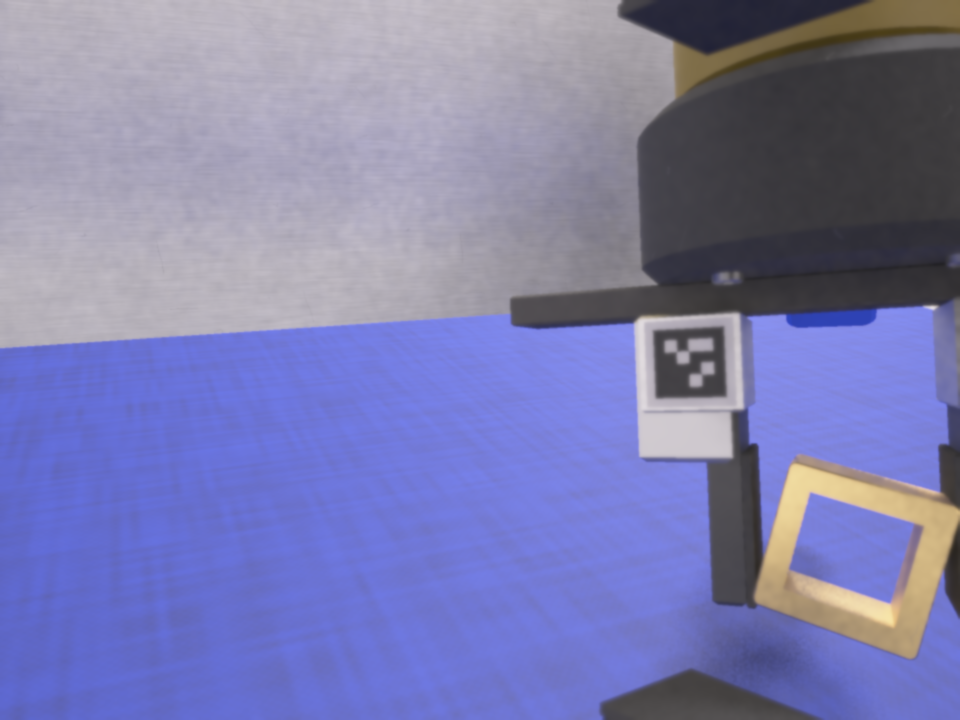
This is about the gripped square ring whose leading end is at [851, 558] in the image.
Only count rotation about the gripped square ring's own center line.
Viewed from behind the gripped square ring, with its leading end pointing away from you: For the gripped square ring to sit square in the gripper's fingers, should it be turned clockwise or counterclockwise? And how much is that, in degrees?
Clockwise, 16 degrees
